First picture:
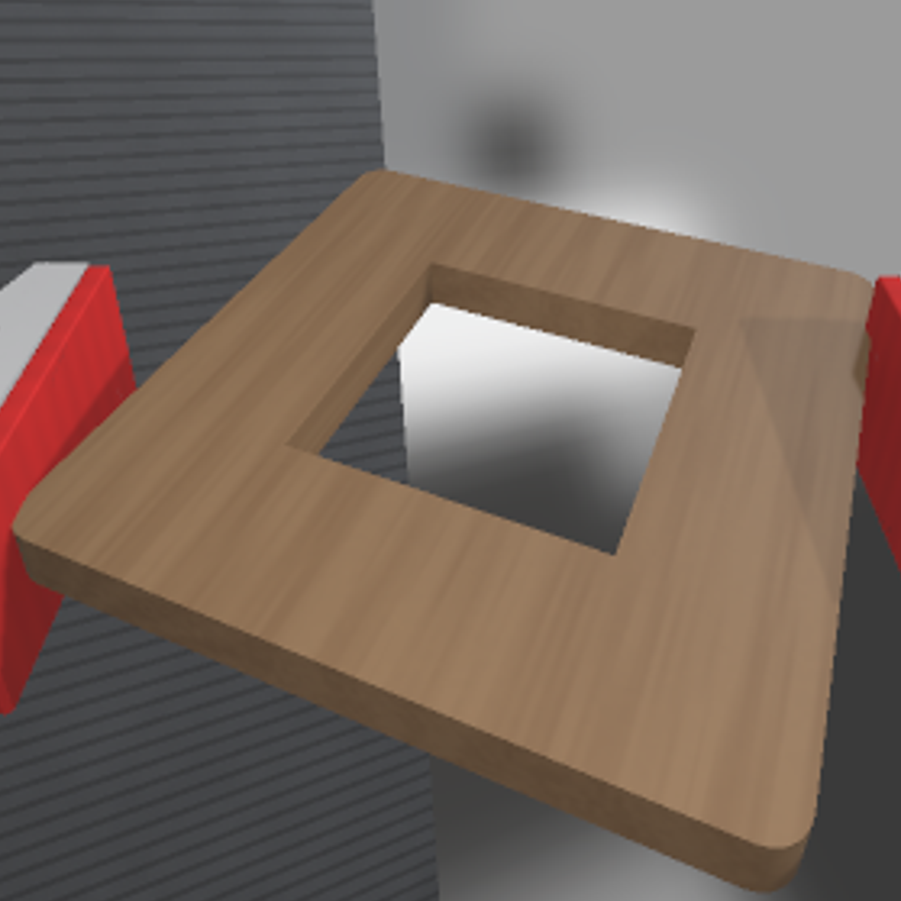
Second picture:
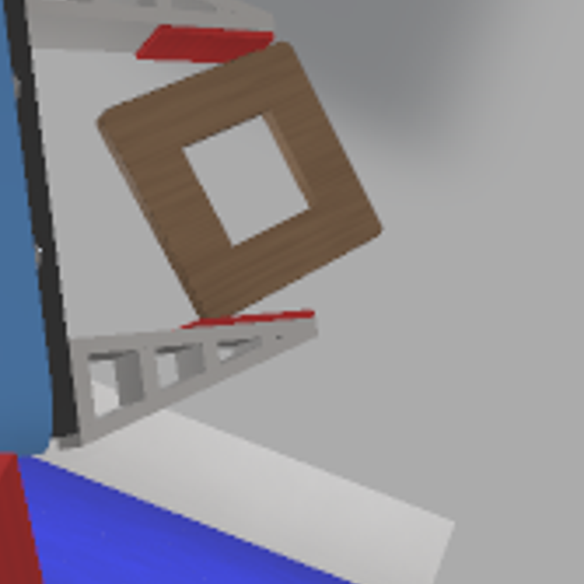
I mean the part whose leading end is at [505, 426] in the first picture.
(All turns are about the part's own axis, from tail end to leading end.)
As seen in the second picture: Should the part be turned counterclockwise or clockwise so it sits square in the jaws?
clockwise

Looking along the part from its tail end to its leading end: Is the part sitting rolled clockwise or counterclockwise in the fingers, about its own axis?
clockwise

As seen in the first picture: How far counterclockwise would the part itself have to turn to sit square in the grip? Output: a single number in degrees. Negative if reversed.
22

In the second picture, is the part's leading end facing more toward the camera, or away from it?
toward

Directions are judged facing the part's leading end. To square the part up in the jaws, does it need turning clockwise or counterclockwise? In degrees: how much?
clockwise, 22°

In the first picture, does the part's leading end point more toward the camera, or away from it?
away
